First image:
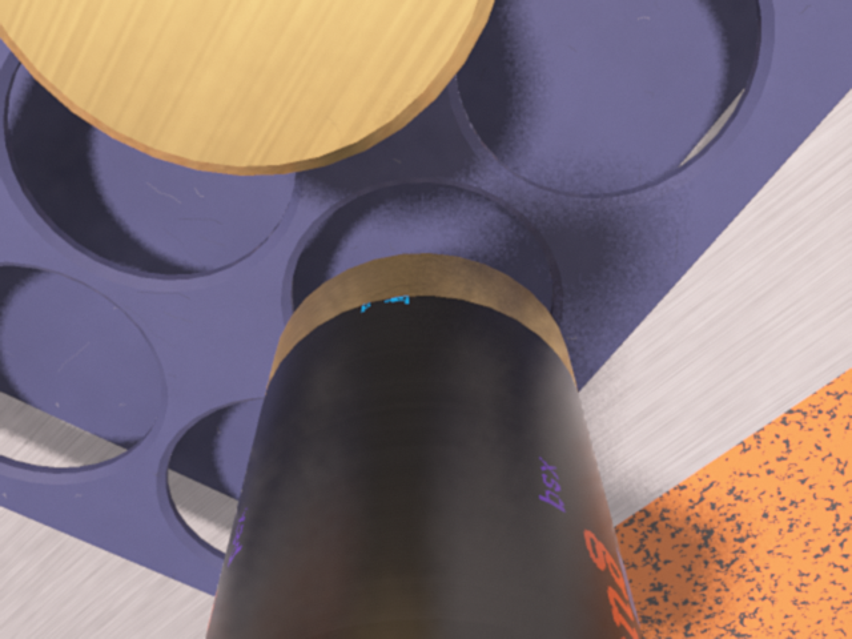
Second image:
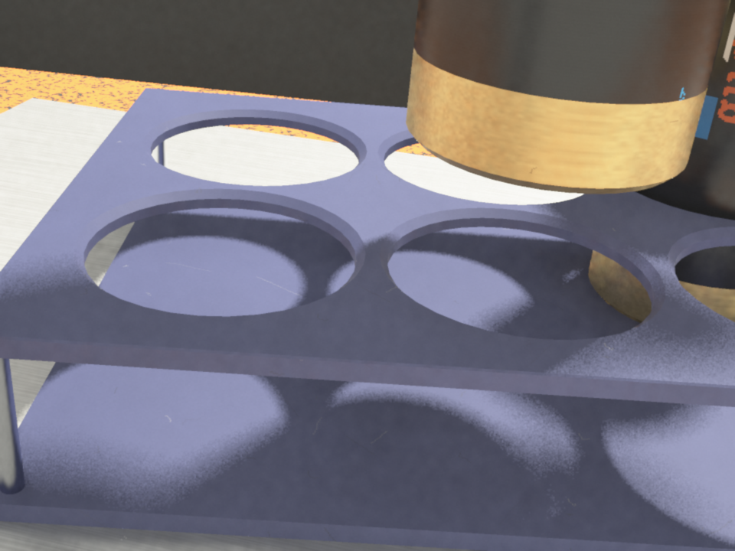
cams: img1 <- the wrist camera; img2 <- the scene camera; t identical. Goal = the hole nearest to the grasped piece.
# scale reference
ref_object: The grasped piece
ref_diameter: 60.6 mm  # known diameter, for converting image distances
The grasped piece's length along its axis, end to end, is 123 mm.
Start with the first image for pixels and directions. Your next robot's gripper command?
It's lined up and straight, so guide it straight in.
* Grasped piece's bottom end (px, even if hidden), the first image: [421, 380]
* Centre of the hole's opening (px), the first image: [422, 309]
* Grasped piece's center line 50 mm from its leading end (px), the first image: [422, 558]
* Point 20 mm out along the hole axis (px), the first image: [422, 356]
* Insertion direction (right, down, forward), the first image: [0.00, -0.51, 0.86]
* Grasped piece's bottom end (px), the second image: [542, 143]
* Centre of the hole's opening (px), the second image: [520, 264]
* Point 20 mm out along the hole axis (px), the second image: [534, 185]
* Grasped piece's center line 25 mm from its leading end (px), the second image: [563, 27]
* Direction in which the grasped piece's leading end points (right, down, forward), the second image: [-0.08, 0.88, 0.47]
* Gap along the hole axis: 29.8 mm
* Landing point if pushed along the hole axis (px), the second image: [521, 264]
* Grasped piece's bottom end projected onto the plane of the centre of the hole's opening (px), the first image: [421, 307]
